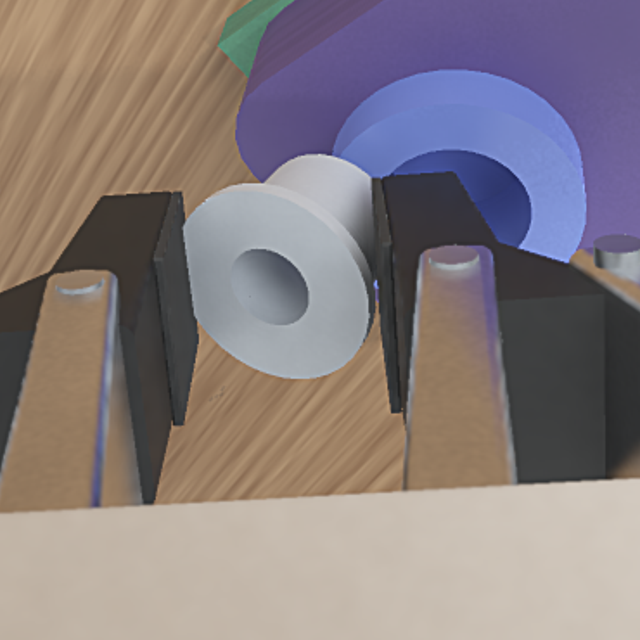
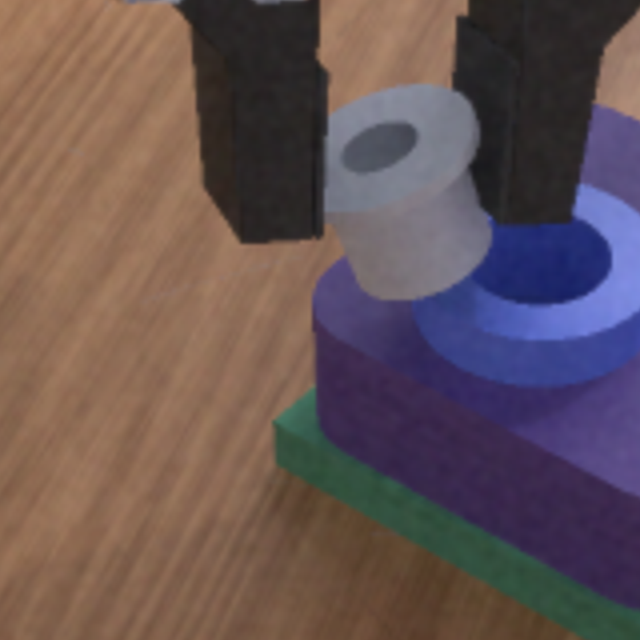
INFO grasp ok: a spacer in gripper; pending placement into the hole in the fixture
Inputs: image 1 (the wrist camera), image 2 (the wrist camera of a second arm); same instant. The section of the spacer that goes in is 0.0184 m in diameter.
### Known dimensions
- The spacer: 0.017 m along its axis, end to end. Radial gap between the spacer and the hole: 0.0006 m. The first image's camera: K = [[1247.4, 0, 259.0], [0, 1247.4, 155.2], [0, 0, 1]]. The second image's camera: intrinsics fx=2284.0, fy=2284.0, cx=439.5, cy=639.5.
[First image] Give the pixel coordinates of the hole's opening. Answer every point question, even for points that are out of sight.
[452, 213]

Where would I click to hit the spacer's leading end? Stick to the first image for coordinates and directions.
[329, 220]

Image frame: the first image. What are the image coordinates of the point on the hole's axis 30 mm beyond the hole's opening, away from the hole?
[445, 382]

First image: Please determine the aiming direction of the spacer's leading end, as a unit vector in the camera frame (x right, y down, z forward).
[0.45, -0.41, 0.79]

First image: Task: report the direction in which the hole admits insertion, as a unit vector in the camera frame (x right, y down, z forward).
[0.15, -0.57, 0.81]

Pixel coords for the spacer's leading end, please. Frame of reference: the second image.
[423, 252]

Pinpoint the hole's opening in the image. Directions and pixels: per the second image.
[537, 256]

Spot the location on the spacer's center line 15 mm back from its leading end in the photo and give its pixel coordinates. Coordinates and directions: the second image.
[384, 159]

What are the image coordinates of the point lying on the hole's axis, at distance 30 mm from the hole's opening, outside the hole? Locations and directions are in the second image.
[549, 61]

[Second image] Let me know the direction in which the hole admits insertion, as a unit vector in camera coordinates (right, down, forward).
[-0.01, 0.65, 0.76]

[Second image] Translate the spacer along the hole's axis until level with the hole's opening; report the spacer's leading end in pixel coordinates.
[423, 272]

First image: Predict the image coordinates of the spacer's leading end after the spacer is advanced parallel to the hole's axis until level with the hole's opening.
[332, 205]

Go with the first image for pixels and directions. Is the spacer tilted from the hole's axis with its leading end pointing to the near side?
no

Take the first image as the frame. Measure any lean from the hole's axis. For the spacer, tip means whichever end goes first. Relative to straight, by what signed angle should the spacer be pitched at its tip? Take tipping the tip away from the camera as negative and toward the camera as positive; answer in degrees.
+6.3°

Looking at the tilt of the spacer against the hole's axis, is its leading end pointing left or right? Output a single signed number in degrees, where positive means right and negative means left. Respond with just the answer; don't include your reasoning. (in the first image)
+18.6
